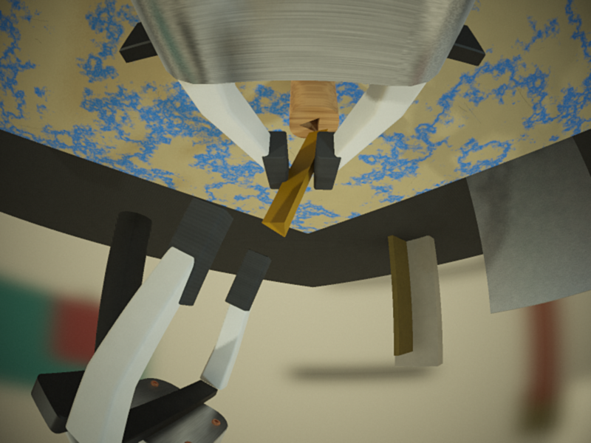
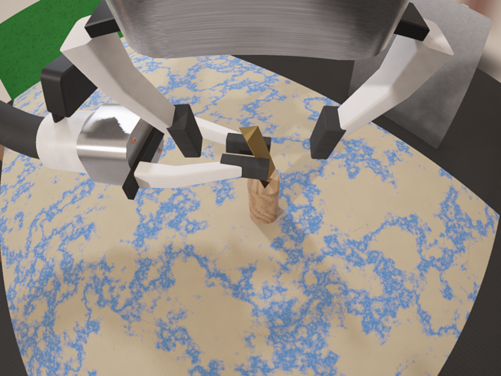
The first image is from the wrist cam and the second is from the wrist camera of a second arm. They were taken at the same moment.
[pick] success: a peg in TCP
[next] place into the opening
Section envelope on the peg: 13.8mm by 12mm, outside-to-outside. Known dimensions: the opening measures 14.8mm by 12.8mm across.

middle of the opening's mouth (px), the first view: [312, 125]
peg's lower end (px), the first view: [320, 135]
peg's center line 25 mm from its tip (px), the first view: [308, 160]
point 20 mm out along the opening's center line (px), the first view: [312, 149]
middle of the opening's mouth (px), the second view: [265, 181]
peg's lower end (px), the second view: [268, 172]
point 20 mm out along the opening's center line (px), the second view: [265, 166]
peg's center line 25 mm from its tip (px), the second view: [262, 161]
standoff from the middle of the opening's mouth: 6.5 mm
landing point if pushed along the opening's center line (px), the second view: [268, 177]
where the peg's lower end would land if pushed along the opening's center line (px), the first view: [320, 128]
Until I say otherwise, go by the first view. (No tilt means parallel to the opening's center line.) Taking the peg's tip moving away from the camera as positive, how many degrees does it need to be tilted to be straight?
-12°
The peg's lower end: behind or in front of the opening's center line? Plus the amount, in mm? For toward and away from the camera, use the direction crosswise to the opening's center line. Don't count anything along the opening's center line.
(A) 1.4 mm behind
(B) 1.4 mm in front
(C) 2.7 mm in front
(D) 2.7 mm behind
D
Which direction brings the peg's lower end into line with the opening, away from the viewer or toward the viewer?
toward
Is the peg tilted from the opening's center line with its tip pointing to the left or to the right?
right
